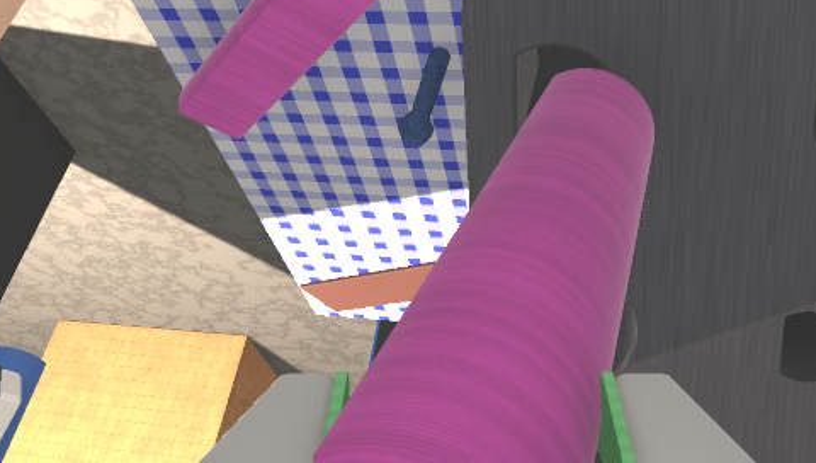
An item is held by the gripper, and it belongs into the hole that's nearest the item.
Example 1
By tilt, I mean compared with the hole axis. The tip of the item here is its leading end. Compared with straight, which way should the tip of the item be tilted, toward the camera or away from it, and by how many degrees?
Toward the camera, 4°
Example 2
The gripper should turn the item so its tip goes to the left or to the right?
So the tip goes to the left.
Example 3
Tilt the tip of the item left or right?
Left
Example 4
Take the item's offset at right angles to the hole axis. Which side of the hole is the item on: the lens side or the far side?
the lens side
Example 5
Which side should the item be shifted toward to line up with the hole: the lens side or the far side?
the far side
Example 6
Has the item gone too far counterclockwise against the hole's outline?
No
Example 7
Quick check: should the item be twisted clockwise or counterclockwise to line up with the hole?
counterclockwise
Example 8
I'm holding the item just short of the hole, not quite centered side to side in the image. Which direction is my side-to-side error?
Rightward.
